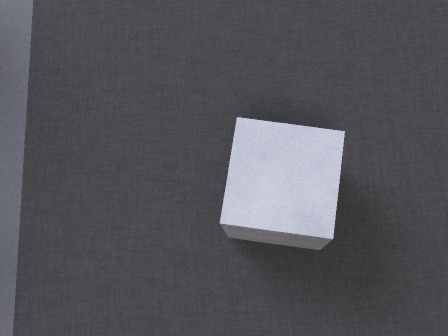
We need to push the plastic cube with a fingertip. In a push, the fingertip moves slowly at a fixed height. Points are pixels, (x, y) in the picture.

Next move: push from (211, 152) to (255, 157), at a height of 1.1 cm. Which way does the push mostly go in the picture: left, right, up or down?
right

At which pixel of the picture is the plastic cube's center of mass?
(281, 189)

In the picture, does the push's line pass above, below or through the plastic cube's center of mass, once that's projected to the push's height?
Above it

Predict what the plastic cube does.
It slides, and turns clockwise by about 10° (seen from above).
